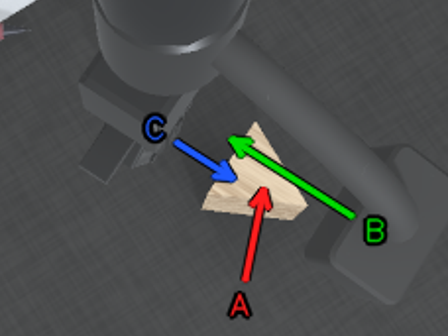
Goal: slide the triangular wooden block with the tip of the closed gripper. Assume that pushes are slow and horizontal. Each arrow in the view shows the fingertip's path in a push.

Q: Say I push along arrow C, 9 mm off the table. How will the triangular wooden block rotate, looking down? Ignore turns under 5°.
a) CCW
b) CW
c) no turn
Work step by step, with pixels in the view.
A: The push goes from [176, 142] to [232, 178].
In the view, it goes mostly right.
The center of mass is at [251, 182]. Projected to the push's height, it's at [247, 187].
The push's line passes through the center of mass.
Pushing right, through the center of mass, slides it with almost no turn.
Answer: c
